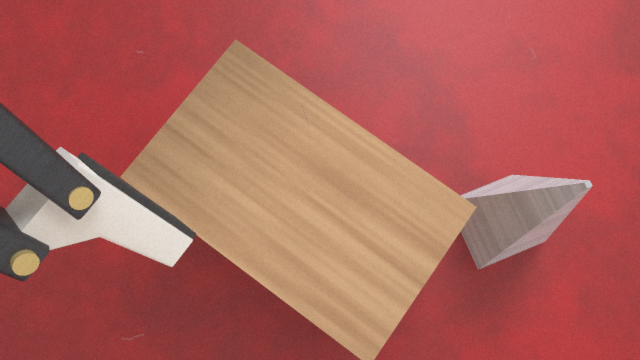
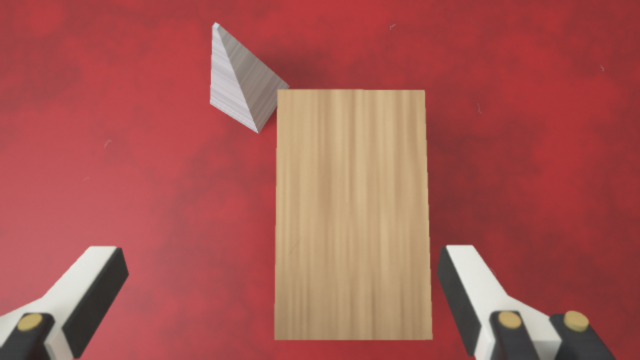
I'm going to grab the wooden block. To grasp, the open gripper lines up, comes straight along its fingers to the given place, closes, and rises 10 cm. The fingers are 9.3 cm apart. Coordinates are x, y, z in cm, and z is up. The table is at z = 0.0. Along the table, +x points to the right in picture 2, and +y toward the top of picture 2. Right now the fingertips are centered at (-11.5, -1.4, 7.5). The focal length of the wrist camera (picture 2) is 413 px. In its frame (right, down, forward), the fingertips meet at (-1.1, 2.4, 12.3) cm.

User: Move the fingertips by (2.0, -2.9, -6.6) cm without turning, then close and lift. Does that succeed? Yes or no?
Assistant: No

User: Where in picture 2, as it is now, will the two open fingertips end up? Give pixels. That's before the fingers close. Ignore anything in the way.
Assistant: (234, 315) and (441, 314)

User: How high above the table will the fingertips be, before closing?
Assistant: 0.9 cm
